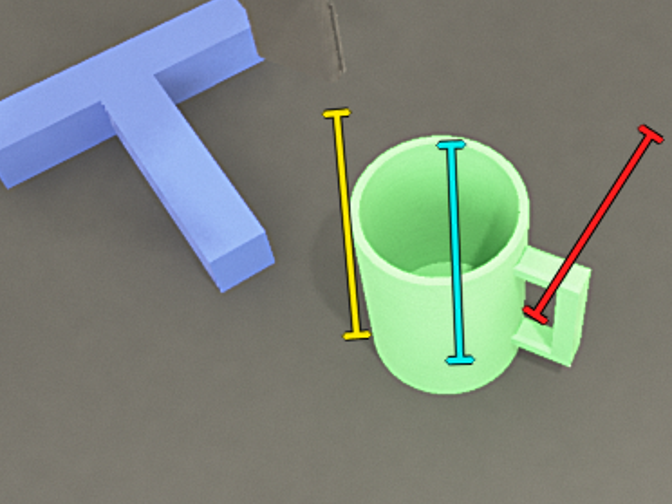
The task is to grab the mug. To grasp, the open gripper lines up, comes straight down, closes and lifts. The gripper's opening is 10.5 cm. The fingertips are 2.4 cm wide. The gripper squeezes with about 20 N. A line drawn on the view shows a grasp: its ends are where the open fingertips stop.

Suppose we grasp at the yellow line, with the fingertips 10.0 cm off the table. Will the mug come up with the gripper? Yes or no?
No
